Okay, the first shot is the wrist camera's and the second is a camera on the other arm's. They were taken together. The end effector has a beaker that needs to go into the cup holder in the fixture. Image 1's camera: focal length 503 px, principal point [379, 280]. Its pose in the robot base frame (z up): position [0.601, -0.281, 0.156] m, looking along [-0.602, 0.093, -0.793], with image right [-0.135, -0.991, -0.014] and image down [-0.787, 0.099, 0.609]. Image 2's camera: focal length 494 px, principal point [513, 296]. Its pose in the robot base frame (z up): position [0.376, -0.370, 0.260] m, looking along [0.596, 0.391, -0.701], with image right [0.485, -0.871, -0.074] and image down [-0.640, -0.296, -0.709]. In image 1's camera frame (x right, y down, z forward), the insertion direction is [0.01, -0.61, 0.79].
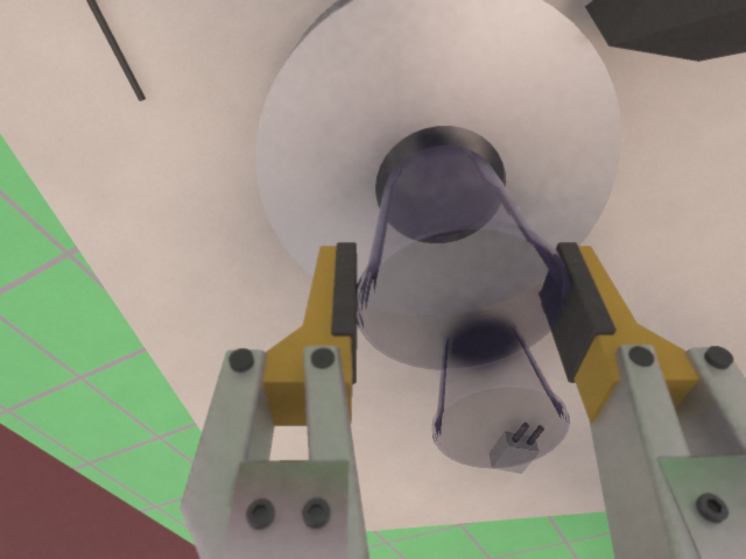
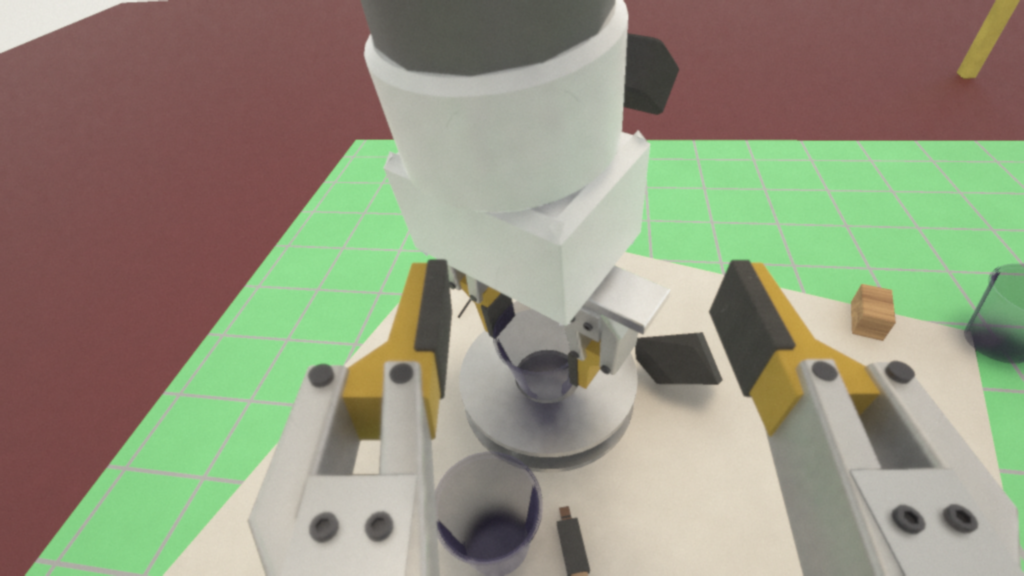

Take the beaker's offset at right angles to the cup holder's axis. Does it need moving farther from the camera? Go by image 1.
No.
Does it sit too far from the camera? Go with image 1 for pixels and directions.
Yes.
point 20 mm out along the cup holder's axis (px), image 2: [546, 353]
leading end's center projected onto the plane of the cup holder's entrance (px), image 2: [546, 376]
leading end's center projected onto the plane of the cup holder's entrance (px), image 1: [439, 193]
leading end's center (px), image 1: [440, 196]
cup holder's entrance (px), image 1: [440, 189]
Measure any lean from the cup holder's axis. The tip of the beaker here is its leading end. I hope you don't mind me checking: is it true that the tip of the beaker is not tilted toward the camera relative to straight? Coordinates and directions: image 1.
No
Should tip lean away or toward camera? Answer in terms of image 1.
away
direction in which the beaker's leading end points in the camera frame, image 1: [-0.02, -0.70, 0.71]
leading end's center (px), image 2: [546, 374]
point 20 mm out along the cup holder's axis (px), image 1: [446, 224]
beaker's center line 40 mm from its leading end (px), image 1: [458, 295]
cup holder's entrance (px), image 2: [547, 375]
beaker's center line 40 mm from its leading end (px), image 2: [540, 336]
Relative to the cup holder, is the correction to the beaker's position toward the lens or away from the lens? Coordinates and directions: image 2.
Away from the lens
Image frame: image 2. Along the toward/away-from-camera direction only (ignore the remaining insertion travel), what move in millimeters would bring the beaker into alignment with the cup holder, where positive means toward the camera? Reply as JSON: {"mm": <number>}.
{"mm": -1}
